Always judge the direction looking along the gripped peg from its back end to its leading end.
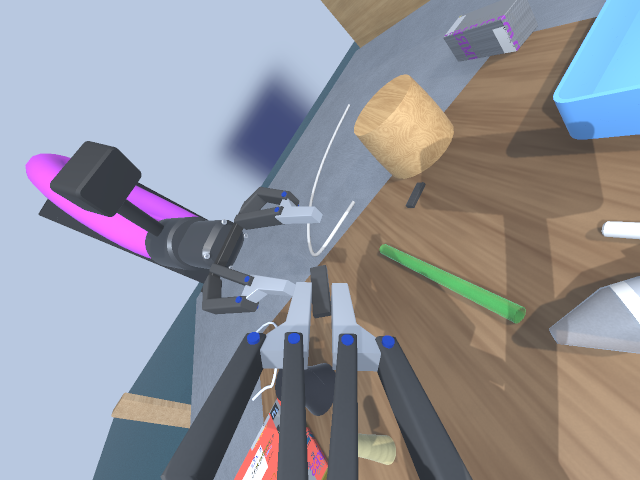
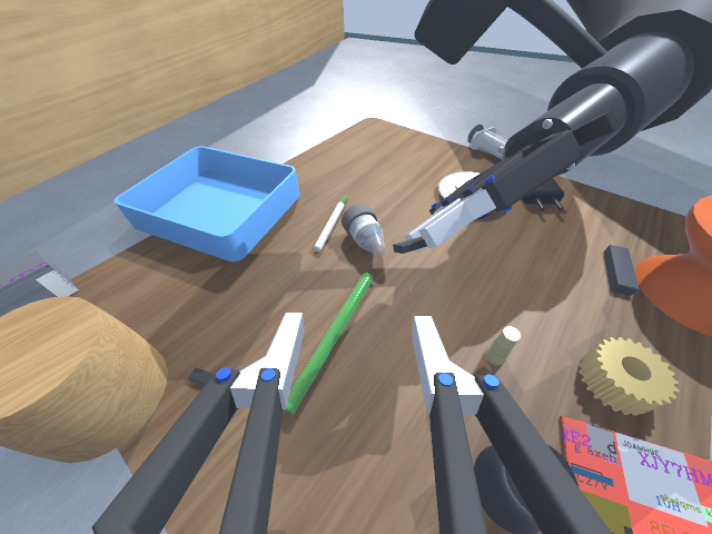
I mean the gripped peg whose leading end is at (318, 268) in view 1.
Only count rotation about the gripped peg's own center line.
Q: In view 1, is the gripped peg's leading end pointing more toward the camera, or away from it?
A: Away

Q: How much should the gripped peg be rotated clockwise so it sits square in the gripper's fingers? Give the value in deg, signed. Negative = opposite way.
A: 14
